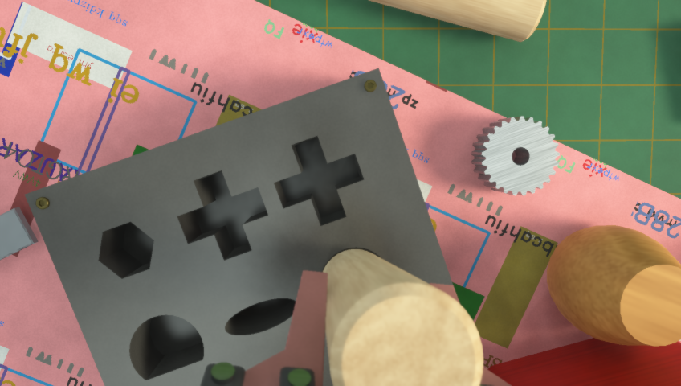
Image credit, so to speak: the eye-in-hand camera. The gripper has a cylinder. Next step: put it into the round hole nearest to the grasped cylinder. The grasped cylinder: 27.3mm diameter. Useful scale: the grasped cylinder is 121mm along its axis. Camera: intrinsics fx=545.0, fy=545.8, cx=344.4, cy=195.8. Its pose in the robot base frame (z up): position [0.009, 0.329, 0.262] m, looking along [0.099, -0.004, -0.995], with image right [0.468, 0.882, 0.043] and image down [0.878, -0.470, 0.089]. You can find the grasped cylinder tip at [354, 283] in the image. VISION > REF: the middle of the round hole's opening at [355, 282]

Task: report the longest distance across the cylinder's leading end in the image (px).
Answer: 59

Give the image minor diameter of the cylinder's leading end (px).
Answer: 58

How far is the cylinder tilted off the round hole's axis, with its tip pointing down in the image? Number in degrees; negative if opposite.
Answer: 8

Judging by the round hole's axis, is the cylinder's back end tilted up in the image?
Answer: Yes

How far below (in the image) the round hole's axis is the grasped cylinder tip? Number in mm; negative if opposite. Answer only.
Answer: -0.9

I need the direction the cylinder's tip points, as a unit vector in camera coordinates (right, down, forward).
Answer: [-0.06, 0.05, 1.00]

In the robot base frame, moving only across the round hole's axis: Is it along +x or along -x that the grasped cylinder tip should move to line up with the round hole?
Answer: +x

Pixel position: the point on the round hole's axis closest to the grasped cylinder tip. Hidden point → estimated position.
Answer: [356, 285]

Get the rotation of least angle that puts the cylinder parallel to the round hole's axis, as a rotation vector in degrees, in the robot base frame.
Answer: [4, 6, 0]

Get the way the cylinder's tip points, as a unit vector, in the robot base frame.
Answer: [0.11, -0.08, -0.99]

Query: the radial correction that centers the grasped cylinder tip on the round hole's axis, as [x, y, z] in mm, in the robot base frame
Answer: [1.1, 0.2, 0.0]

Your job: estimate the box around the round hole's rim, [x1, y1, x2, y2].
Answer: [320, 247, 391, 317]

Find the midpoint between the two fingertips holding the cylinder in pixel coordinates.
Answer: [374, 300]

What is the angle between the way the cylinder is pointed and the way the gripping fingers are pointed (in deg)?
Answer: 32

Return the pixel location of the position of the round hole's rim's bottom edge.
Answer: [355, 317]

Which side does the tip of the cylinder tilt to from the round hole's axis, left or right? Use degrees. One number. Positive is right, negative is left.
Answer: -1

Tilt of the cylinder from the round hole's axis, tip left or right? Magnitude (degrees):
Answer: 1° left

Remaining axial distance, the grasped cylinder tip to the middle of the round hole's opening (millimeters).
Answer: Can't tell exactly when looking along the axis: probably 0 to 22 mm. A look from the side would help.

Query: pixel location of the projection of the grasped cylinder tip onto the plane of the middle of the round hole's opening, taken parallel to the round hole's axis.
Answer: [354, 280]

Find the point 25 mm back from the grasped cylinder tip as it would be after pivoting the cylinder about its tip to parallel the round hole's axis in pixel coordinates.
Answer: [359, 301]

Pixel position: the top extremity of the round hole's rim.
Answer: [355, 247]
